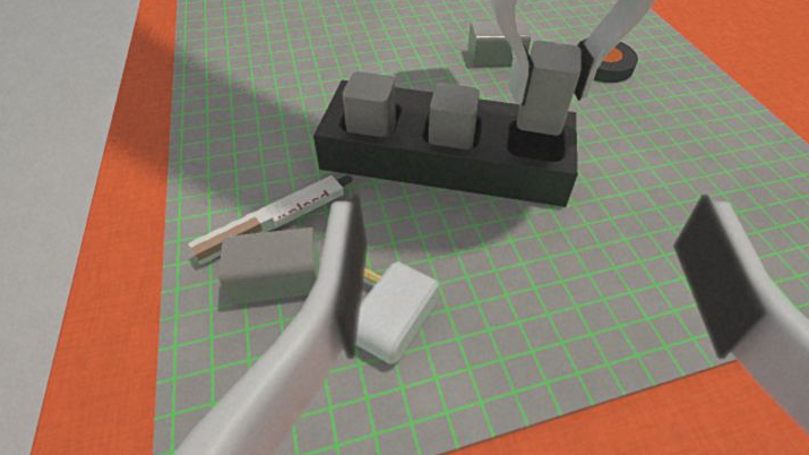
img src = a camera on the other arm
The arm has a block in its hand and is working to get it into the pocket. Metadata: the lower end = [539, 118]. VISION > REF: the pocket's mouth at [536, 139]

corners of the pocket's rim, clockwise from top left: [511, 119], [563, 126], [563, 162], [507, 154]
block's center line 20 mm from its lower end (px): [547, 87]
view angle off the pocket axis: 51°
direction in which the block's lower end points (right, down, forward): [-0.04, 0.63, 0.77]
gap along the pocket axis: 8.2 mm
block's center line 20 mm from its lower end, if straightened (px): [547, 86]
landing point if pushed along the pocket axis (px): [536, 130]

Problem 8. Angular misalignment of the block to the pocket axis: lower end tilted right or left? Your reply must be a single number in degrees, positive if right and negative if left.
-1

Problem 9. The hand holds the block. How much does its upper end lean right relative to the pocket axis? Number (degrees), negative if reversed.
1

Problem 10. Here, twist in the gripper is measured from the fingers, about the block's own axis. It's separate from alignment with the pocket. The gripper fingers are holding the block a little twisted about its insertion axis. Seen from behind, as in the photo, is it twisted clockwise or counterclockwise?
Clockwise

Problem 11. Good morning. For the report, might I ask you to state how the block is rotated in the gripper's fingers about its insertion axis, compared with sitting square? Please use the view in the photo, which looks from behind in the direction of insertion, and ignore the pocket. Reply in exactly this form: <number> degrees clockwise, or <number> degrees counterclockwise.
22 degrees clockwise

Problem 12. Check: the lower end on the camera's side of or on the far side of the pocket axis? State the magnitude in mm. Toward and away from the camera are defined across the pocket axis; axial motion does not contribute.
8.2 mm to the far side

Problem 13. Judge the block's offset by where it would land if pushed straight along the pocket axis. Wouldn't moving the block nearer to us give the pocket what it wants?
Yes

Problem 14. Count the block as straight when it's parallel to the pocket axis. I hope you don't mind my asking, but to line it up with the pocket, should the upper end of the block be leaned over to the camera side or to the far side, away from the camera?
Far side
